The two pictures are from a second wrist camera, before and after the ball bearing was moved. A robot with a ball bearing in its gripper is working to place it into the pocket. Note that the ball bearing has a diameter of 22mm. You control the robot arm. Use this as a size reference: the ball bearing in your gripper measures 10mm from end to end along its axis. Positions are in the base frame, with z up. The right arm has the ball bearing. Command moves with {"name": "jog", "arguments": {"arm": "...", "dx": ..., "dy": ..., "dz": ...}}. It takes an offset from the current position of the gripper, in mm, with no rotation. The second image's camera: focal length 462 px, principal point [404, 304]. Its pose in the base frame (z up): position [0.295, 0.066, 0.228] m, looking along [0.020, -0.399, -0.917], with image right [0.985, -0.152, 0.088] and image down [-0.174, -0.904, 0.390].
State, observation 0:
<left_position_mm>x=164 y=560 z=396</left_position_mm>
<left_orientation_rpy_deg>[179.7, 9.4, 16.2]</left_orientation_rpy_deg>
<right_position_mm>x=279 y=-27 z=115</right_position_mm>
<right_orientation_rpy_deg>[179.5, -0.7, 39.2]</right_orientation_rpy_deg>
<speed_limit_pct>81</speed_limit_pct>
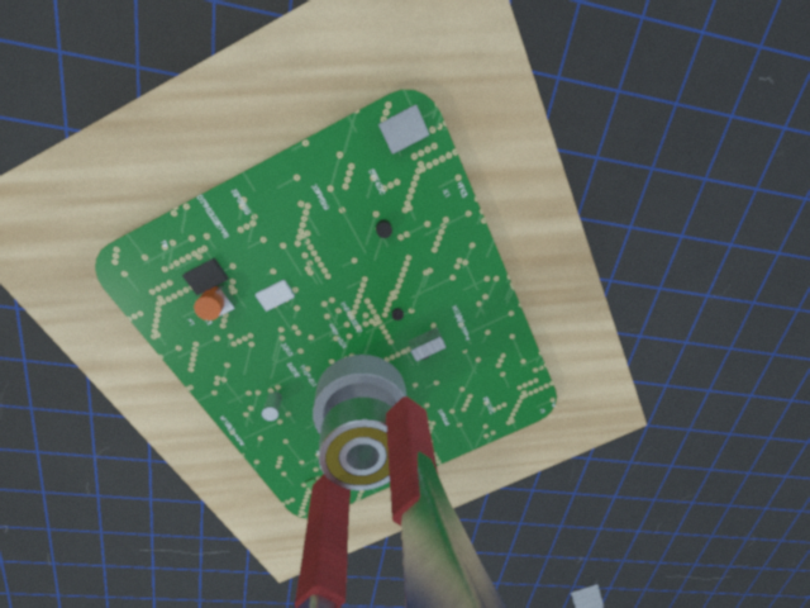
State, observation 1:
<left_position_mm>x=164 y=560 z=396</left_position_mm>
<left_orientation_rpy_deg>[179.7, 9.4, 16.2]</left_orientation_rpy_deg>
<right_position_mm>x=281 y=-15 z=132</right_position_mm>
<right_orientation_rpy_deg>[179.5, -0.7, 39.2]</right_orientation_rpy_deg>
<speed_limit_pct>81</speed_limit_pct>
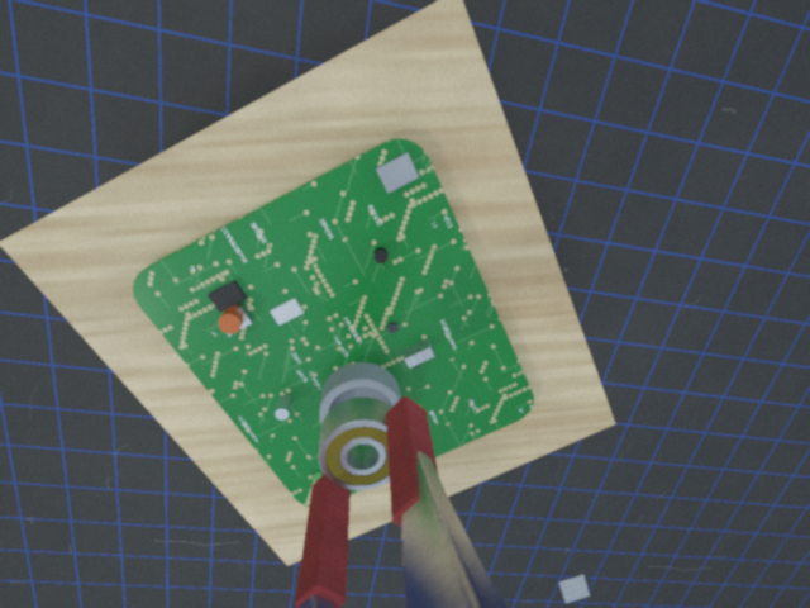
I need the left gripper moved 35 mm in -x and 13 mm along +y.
{"name": "jog", "arguments": {"arm": "left", "dx": -35, "dy": 13, "dz": 0}}
